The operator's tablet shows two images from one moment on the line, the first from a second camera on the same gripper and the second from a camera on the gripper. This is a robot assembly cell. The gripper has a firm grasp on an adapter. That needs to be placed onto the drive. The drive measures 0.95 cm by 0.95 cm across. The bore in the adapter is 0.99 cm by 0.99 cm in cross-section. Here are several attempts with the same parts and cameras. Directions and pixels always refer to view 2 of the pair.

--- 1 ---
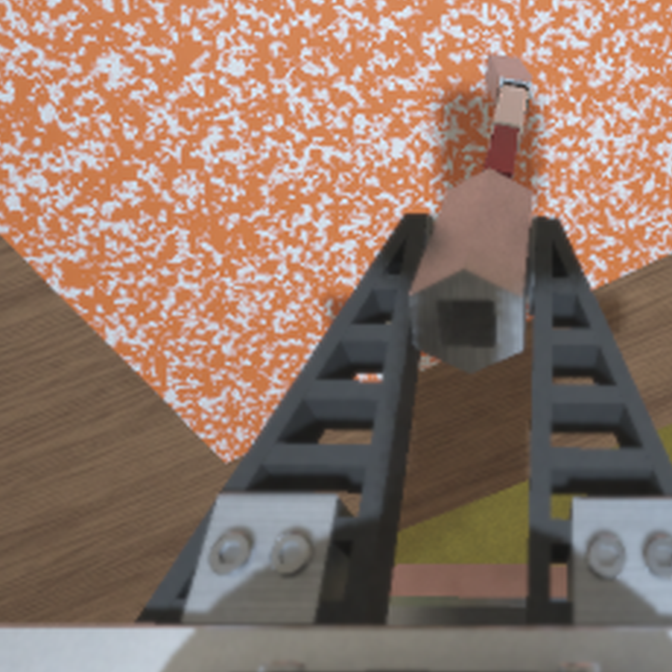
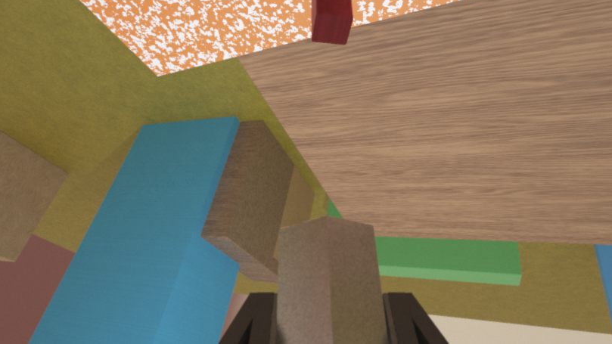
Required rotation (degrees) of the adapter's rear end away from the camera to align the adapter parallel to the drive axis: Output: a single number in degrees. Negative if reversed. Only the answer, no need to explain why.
+3.7

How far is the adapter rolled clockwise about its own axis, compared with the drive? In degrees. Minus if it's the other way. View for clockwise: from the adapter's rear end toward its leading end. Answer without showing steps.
-9.3

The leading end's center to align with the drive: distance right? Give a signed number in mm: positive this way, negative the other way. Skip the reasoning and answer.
+3

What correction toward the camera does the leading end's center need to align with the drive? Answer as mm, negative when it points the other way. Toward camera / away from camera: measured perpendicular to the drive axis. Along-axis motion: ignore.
+12
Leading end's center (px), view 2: (326, 236)
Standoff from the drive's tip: 50 mm

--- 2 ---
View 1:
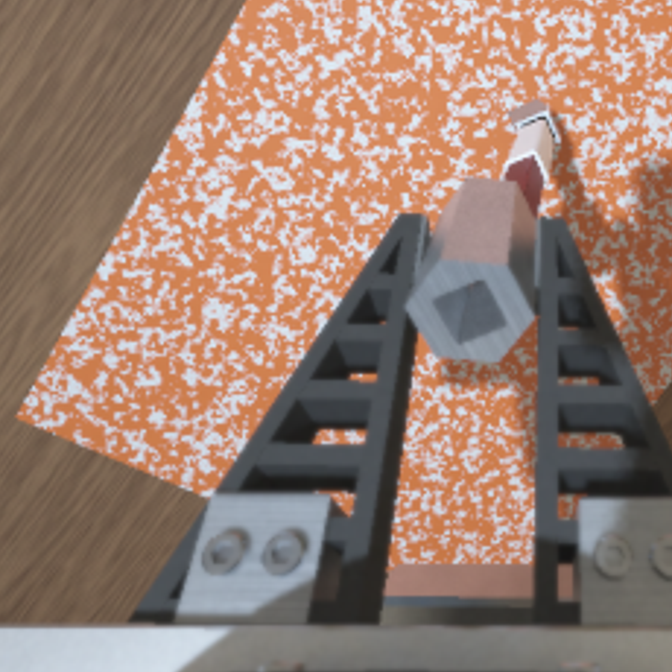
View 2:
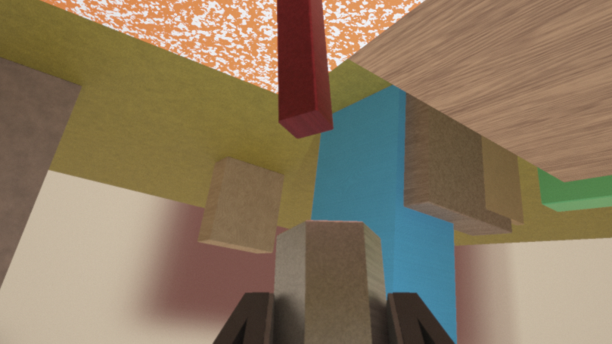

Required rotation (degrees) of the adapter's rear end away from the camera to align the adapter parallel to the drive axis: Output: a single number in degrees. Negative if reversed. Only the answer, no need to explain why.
+3.9

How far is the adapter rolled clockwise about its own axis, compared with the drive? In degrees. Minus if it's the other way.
-0.6

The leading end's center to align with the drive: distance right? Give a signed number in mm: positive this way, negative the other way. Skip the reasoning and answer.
-3

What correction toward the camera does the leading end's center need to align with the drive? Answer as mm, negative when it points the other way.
+8
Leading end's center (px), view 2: (329, 235)
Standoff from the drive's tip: 23 mm
